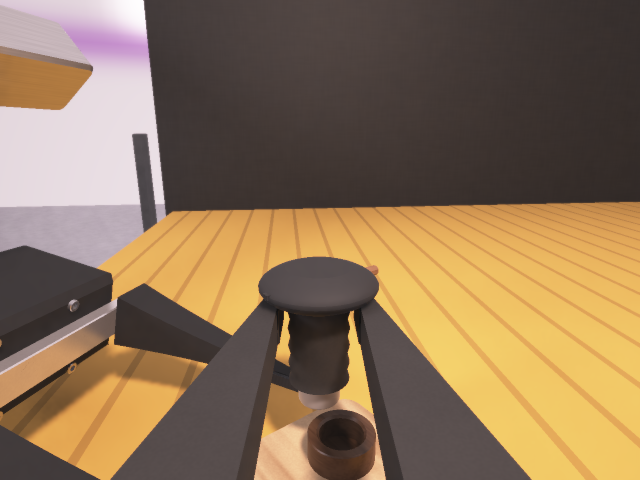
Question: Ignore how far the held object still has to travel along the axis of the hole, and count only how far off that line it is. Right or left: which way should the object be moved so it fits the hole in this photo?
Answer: right
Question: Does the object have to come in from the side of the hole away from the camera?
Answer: Yes
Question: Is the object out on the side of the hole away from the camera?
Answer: Yes
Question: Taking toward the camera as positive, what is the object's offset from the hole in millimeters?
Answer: -10.3 mm
